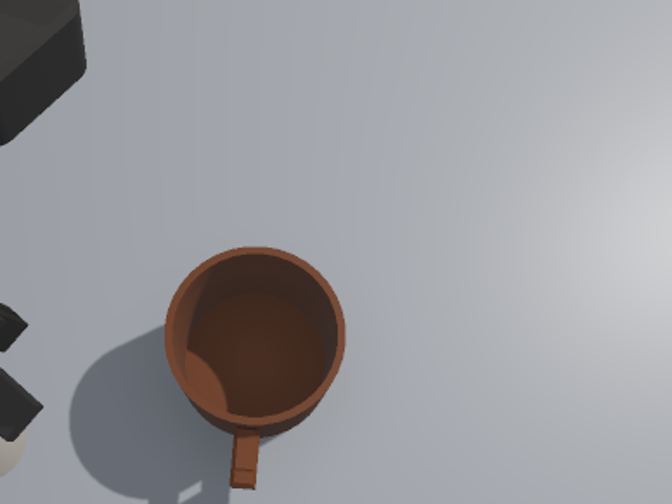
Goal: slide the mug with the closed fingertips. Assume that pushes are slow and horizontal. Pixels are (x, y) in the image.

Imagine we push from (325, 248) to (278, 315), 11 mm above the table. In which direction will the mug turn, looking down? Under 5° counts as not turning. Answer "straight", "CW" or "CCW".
straight
